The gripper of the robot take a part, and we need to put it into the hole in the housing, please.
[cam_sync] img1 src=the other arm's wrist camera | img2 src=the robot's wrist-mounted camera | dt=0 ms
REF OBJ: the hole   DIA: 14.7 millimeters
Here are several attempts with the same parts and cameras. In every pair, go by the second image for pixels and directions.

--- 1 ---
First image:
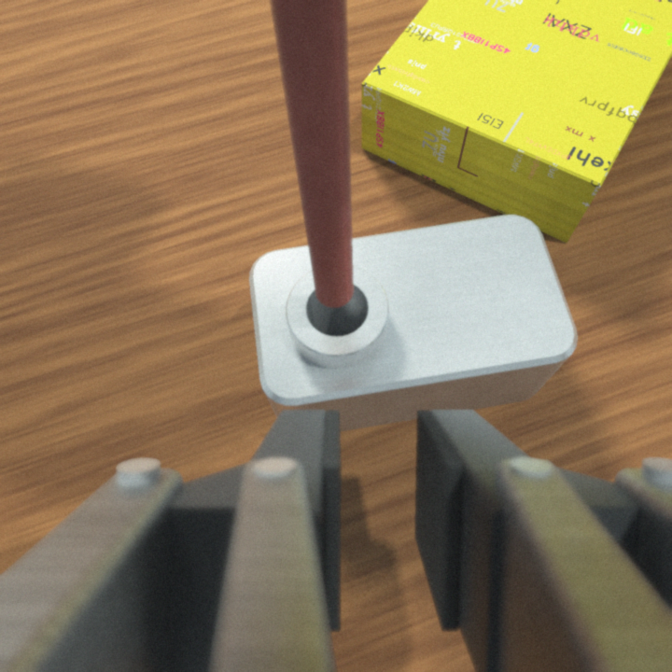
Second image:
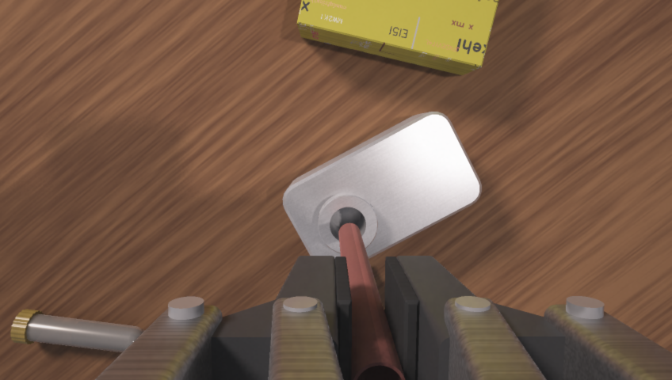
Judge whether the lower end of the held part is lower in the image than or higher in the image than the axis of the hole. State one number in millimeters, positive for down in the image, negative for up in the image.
1.2
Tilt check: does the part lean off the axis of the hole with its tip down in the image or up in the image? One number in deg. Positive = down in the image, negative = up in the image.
0
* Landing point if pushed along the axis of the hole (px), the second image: (348, 227)

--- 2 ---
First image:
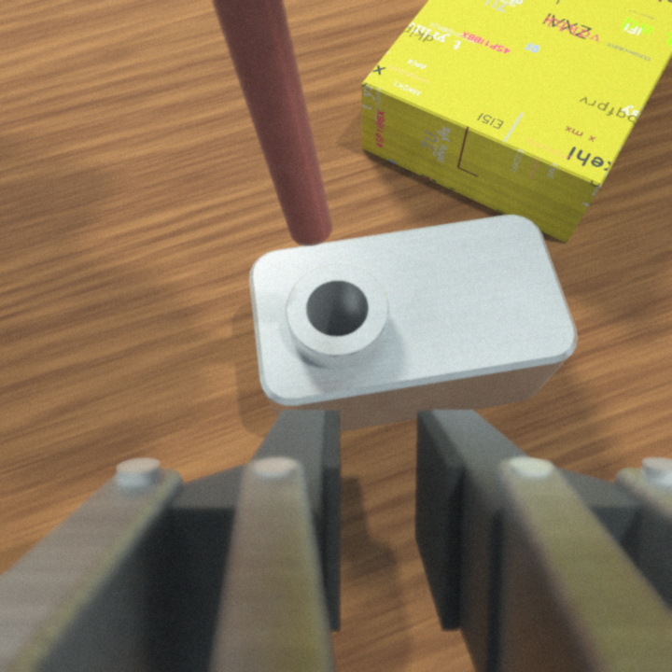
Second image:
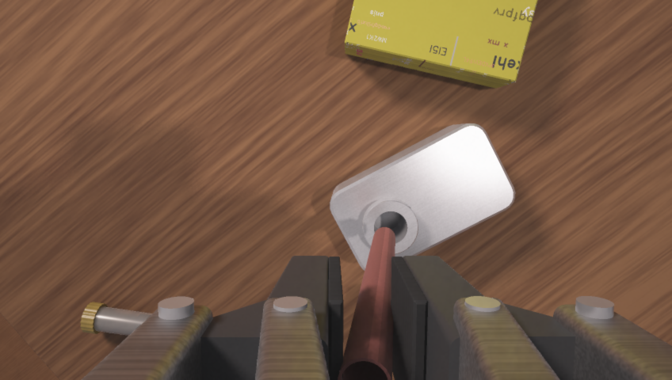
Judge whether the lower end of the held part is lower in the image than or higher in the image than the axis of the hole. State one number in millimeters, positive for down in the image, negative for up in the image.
-1.7
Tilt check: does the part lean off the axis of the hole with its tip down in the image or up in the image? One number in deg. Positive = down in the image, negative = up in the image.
1
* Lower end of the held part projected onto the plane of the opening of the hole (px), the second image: (379, 224)

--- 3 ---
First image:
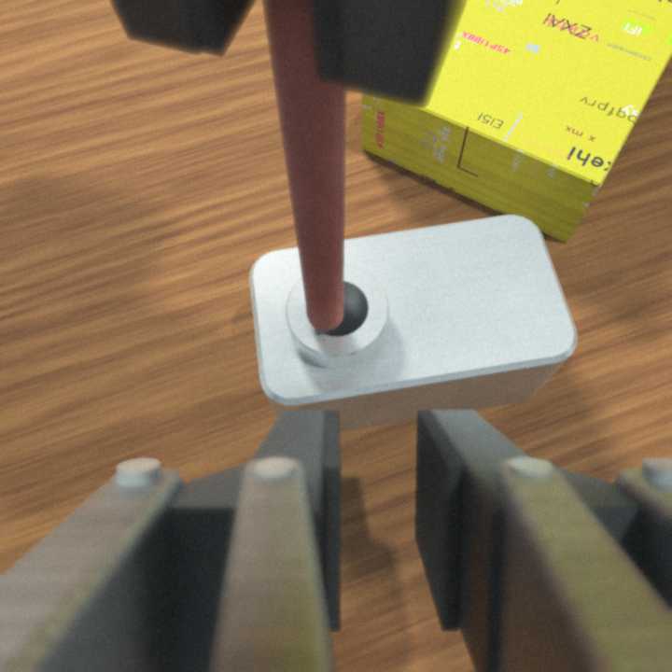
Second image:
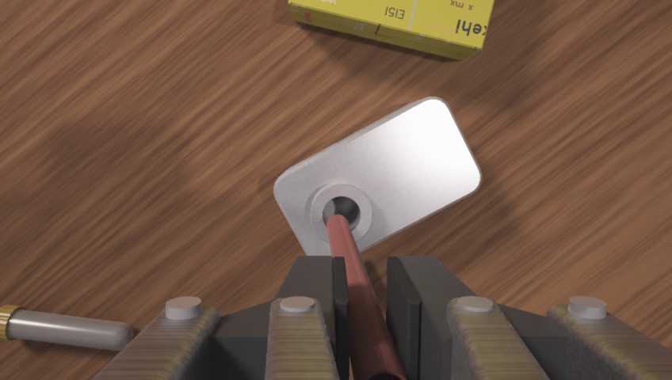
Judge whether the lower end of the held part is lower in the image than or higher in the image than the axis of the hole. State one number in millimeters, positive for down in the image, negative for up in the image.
3.4
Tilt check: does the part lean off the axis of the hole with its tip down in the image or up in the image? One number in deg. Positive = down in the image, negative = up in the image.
-2
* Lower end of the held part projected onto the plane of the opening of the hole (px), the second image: (337, 223)

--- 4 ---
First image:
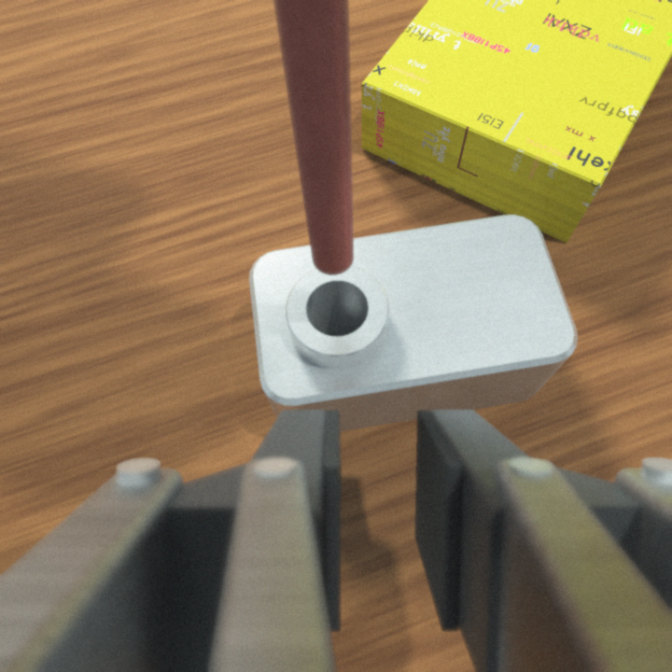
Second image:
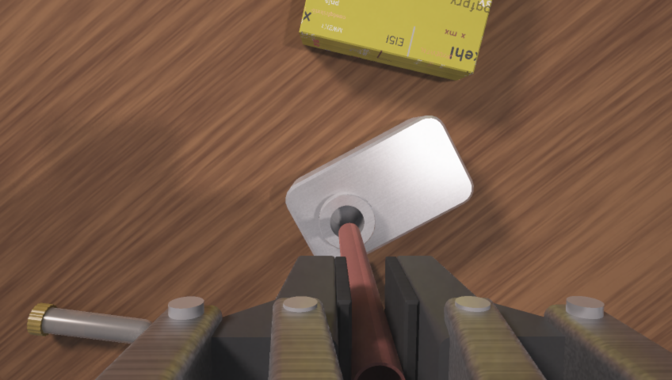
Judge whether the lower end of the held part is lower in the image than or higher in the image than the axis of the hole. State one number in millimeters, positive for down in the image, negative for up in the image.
0.0
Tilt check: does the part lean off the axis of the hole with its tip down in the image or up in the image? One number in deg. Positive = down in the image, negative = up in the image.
0
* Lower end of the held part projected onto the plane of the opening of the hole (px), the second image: (347, 222)
